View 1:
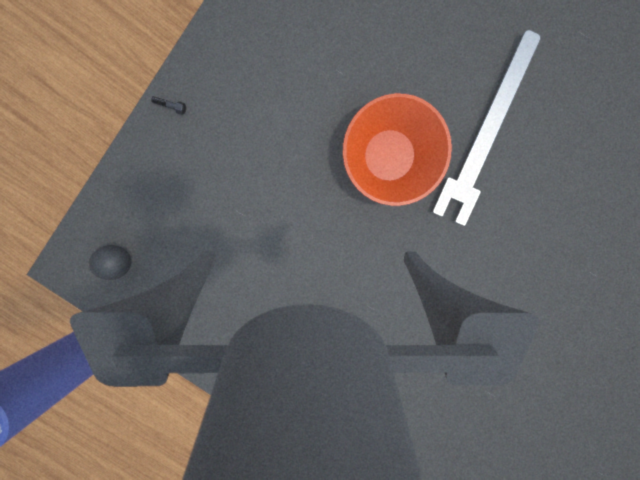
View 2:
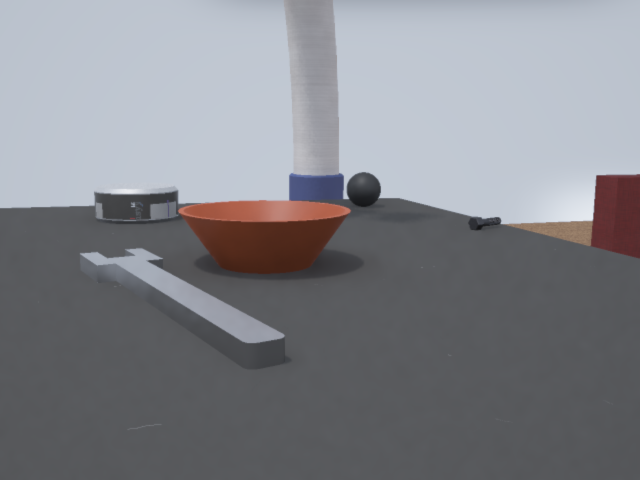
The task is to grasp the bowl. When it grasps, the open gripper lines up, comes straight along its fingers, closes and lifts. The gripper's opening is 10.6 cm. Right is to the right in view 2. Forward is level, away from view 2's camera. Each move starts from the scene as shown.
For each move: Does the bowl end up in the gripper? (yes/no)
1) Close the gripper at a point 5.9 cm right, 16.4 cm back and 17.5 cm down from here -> no
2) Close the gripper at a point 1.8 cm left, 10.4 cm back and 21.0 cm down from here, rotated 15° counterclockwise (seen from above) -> no
